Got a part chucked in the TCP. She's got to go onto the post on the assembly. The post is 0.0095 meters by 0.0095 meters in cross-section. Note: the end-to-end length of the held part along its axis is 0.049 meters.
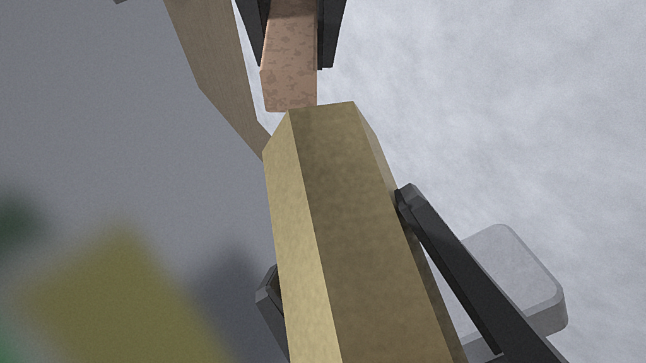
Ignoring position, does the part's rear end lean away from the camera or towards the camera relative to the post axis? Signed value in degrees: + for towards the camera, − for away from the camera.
2
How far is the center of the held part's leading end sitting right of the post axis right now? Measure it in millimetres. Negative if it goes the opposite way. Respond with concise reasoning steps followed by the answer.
Leading end at (320, 142), post at (289, 92)
Gap along the axis ≈ 6.5 mm
Pushed straight on, it lands at (320, 116)
Its miss has a component of 31.1 px right
Scale that way ≈ 5.51 px/mm
Offset = 31.1 / 5.51 = 5.6 mm
Answer: 5.6
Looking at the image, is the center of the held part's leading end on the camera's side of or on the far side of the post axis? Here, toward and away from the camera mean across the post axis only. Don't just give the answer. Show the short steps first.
Leading end at (320, 142), post at (289, 92)
Gap along the axis ≈ 6.5 mm
Pushed straight on, it lands at (320, 116)
Its miss has a component of 22.0 px away from the camera
Scale that way ≈ 4.12 px/mm
Offset = 22.0 / 4.12 = 5.3 mm
Answer: far side
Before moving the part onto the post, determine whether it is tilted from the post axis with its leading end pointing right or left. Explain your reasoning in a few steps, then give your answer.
Leading end at (320, 142)
30 mm back along its center line: (366, 314)
If it were straight, that would be at (319, 320)
The difference has a component of 46.4 px right
At about 7.77 px/mm, that's 46.4 / 7.77 = 6.0 mm
Its rear end leans asin(6.0 / 30) = 12° that way, so its leading end points left
Answer: left
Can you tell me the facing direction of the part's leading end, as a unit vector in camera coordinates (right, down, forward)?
[-0.20, -0.80, 0.56]
